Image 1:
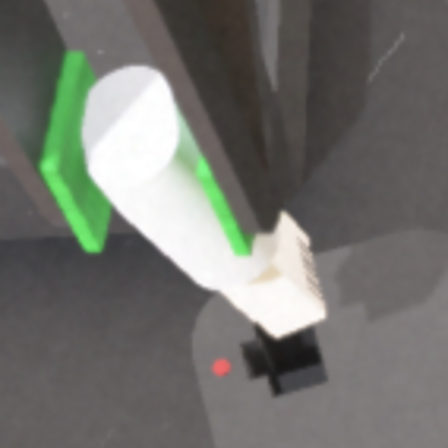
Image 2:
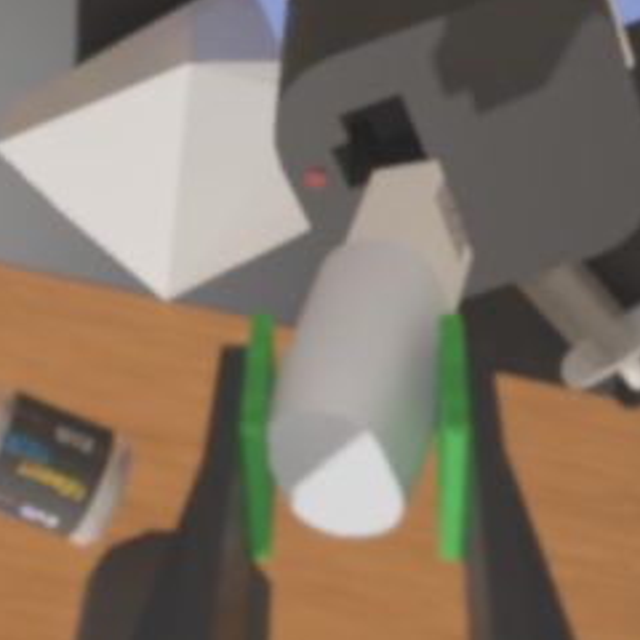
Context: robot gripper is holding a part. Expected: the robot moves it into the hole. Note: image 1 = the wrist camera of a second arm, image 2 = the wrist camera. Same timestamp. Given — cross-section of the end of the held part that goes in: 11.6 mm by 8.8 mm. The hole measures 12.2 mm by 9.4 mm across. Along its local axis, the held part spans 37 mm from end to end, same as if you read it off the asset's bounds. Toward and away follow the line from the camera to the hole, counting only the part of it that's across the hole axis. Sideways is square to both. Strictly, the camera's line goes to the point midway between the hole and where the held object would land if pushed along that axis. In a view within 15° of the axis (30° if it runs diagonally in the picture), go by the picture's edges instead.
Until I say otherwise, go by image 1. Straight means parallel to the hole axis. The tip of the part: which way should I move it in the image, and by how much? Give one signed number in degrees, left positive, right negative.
14°

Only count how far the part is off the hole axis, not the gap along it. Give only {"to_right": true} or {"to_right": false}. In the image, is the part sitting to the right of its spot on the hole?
{"to_right": true}

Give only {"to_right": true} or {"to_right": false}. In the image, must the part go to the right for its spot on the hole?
{"to_right": false}

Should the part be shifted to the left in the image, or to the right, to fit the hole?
It should be shifted to the left.
